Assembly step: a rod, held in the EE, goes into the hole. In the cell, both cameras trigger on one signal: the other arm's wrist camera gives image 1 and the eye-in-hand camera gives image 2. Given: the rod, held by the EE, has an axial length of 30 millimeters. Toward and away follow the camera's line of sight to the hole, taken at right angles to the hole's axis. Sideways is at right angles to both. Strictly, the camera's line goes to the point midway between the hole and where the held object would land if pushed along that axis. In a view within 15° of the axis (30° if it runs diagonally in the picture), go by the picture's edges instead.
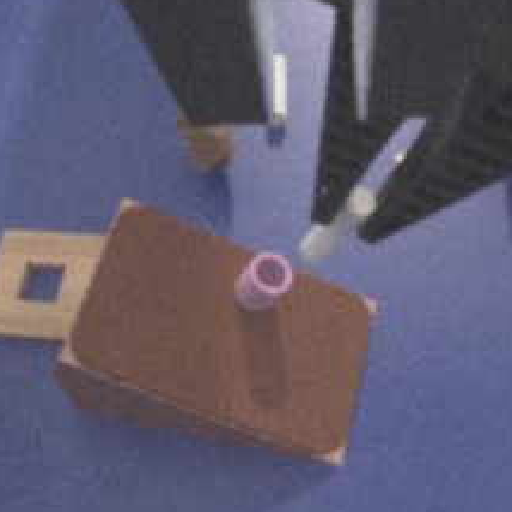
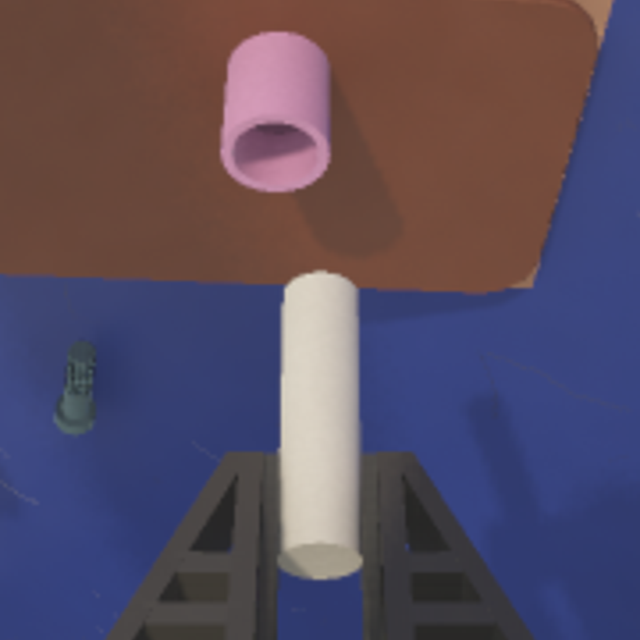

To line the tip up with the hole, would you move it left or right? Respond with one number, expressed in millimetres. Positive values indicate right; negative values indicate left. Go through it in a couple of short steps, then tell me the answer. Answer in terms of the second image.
Tip at x=320, y=295, hole at x=275, y=154
Gap along the axis ≈ 20.3 mm
Pushed straight in, it lands at x=321, y=157
Its miss has a component of 46.1 px right
Scale that way ≈ 8.74 px/mm
Offset = 46.1 / 8.74 = 5.3 mm
Answer: -5.3

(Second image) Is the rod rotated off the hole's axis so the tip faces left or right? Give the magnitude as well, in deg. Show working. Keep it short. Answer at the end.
Tip at x=320, y=295
30 mm back along its center line: x=319, y=557
If it were straight, that would be at x=319, y=553
The difference has a component of 0.3 px right
At about 10.99 px/mm, that's 0.3 / 10.99 = 0.0 mm
Its back end leans asin(0.0 / 30) = 0° that way
Answer: 0 deg
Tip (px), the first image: x=313, y=250
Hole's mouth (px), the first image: x=271, y=272
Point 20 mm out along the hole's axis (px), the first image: x=296, y=243
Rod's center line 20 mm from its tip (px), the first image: x=343, y=219
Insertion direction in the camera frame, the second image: [0.00, -0.79, 0.61]
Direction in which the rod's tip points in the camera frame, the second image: [0.00, -0.81, 0.59]
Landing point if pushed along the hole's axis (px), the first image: x=287, y=280

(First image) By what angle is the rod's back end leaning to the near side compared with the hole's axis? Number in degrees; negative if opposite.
1

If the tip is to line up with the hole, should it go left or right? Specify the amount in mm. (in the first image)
5.0 mm left

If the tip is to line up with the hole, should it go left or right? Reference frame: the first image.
Left
